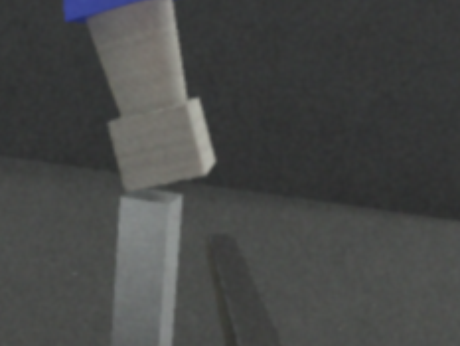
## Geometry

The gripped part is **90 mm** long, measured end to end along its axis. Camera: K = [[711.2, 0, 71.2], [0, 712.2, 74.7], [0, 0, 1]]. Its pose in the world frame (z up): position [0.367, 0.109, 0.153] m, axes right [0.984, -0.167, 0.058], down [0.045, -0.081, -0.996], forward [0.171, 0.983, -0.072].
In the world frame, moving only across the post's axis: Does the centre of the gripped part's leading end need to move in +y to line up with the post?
Yes

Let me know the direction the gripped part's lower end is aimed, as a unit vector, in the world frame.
[0.28, -0.15, -0.95]

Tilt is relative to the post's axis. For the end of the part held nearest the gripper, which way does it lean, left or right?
left

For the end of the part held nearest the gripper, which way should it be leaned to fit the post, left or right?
right

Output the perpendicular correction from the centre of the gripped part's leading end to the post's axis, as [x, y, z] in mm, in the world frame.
[-4.4, 3.3, 0.0]

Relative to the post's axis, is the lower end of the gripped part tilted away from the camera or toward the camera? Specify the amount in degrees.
Toward, 3.5 degrees

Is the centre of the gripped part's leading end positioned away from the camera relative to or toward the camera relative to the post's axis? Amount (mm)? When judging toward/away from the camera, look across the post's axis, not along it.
Unclear from this view: probably between 5.0 mm toward and 6.0 mm away. I'd look again from closer, or from another side.

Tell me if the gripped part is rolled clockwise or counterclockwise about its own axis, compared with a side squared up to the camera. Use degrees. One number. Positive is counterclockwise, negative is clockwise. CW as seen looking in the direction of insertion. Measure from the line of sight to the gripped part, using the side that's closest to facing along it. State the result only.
-12.1
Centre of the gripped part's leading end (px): (171, 176)
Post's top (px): (151, 195)
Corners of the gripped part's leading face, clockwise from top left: (123, 192), (141, 177), (215, 161), (206, 175)
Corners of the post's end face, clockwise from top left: (120, 196), (136, 187), (182, 194), (168, 204)
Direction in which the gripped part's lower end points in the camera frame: [0.25, 0.97, -0.03]
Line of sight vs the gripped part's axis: 82.0 degrees
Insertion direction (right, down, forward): [-0.06, 1.00, 0.07]
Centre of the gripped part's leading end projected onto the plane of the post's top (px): (170, 198)
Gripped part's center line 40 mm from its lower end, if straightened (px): (181, 34)
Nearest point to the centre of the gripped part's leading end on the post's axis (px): (153, 173)
